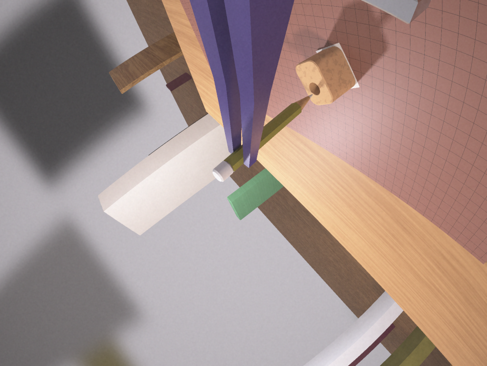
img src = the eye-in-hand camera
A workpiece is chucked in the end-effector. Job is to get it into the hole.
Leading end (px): x=312, y=94
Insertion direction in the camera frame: [0.76, -0.61, 0.24]
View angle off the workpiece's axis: 46°
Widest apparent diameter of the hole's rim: 14 px
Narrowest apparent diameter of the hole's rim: 8 px

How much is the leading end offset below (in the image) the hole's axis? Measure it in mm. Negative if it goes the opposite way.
2.7

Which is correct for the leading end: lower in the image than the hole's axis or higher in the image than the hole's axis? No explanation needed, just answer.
Lower
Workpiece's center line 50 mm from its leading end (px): x=271, y=128

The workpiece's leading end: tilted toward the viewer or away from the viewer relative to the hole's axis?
Away

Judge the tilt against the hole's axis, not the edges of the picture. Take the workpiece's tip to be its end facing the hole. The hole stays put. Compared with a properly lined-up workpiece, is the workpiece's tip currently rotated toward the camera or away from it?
The tip is rotated 6° away from the camera.

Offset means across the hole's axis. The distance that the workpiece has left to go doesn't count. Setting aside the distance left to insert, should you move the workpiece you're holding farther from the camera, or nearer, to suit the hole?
Nearer

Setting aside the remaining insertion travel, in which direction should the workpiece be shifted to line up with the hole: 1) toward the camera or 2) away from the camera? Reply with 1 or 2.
1
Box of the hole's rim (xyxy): [309, 82, 319, 95]
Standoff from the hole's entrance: 1.4 mm
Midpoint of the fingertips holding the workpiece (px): x=242, y=157
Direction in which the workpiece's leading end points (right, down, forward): [0.69, -0.64, 0.33]
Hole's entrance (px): x=314, y=88
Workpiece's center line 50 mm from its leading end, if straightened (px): x=266, y=127
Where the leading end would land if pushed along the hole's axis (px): x=313, y=93

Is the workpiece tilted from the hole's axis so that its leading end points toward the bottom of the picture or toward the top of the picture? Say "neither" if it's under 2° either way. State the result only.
Up

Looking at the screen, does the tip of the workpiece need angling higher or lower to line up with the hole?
Lower
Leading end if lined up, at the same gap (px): x=313, y=89
